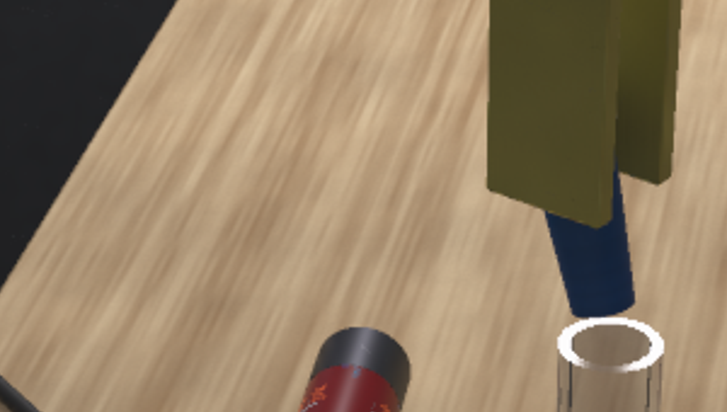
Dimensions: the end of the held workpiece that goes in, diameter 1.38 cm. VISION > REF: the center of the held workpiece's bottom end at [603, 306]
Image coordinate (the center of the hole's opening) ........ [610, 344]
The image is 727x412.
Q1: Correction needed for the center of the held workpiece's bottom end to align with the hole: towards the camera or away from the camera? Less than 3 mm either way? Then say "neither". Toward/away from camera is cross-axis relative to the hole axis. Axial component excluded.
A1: neither
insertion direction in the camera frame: [0.05, 0.83, 0.56]
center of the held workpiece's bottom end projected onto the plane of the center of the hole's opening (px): [602, 341]
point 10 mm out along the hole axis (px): [612, 295]
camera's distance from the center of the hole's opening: 48.5 cm
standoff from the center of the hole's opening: 7 mm
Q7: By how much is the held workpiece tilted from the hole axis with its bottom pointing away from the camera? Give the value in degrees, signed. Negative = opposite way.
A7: -10
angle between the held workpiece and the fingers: 16°
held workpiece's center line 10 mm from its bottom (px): [592, 252]
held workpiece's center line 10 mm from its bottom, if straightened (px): [605, 256]
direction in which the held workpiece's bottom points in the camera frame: [0.23, 0.90, 0.37]
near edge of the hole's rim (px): [610, 365]
